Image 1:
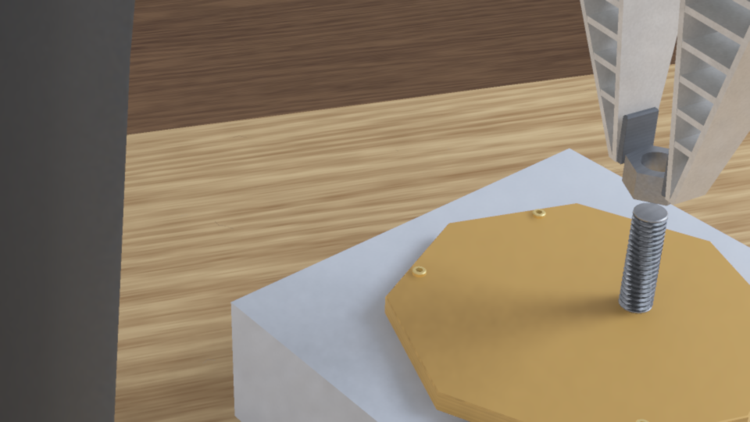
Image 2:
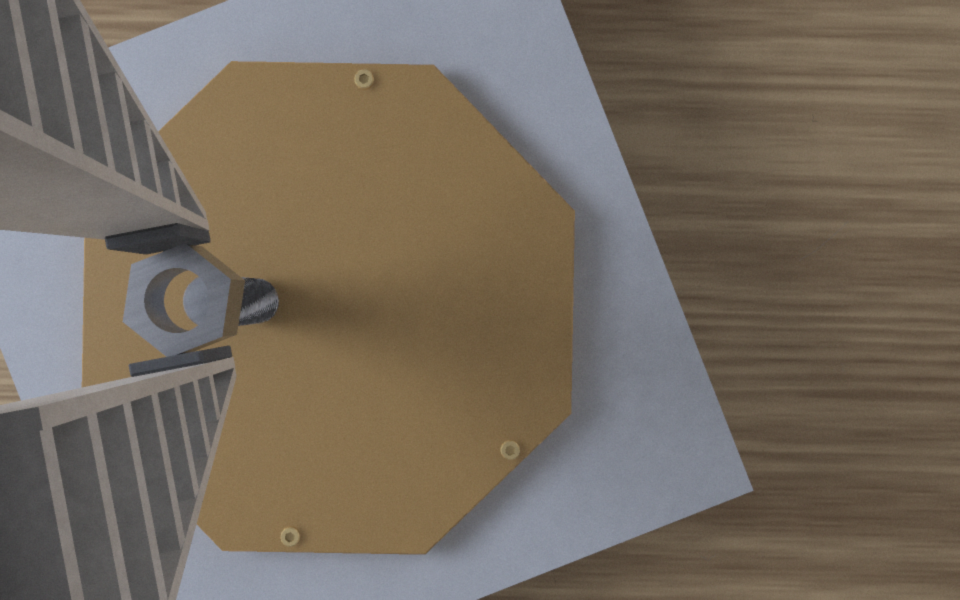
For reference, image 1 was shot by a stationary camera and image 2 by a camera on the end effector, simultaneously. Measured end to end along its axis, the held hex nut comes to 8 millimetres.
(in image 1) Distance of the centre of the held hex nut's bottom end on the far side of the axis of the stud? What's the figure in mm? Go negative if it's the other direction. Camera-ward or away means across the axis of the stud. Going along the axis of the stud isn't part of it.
0
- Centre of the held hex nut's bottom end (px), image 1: (655,188)
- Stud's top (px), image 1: (650,211)
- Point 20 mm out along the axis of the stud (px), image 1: (661,149)
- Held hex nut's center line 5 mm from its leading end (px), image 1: (657,172)
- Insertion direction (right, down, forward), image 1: [-0.03, 0.84, 0.55]
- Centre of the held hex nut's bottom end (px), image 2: (194,300)
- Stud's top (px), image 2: (209,301)
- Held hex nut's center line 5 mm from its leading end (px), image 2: (184,300)
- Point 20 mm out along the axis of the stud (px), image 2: (167,301)
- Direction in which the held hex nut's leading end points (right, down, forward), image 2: [0.00, 0.00, 1.00]
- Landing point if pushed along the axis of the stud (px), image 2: (209,300)
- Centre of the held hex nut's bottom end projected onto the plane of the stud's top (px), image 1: (651,211)
